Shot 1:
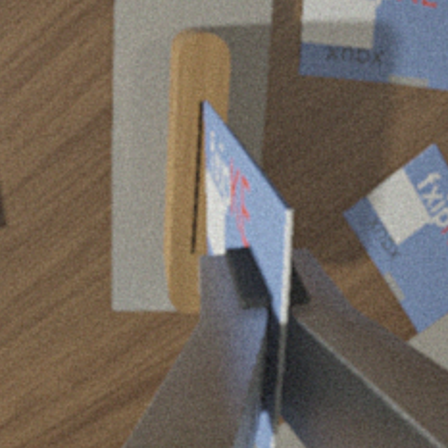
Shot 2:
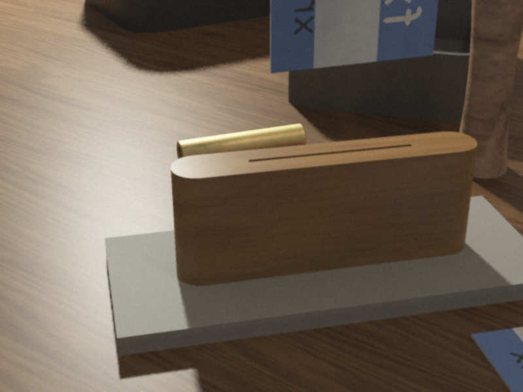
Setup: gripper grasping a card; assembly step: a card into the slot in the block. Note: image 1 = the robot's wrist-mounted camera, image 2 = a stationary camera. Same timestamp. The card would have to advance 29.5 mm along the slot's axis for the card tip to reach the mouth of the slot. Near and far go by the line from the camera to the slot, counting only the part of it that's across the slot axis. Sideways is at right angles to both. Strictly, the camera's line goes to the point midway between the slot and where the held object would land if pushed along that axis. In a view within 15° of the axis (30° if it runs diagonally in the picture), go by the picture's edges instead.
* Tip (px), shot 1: (208, 191)
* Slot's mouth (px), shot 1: (197, 180)
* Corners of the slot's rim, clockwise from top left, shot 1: (199, 103), (204, 103), (195, 251), (190, 251)
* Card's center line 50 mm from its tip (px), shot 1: (240, 269)
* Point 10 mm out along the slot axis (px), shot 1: (200, 190)
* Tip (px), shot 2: (353, 63)
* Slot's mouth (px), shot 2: (331, 152)
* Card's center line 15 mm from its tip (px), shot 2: (356, 16)
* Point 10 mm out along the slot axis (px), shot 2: (332, 124)
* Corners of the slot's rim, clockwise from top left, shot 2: (250, 159), (408, 144), (410, 146), (251, 161)
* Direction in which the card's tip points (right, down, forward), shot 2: [0.00, 0.88, 0.47]
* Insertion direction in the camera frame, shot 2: [0.00, 0.89, 0.46]
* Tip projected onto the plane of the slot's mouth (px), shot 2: (349, 150)
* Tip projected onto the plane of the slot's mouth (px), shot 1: (197, 163)
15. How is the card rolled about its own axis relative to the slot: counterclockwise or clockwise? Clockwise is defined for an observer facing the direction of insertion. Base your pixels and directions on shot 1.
Counterclockwise
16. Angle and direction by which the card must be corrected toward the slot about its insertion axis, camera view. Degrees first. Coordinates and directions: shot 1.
5° clockwise
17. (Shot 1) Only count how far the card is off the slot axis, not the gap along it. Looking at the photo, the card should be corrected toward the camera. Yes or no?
No
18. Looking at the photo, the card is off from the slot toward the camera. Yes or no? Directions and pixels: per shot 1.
Yes
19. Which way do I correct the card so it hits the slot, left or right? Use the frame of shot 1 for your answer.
left
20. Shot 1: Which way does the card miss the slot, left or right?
right
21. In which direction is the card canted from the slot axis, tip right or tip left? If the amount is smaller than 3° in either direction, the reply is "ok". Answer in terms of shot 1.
ok
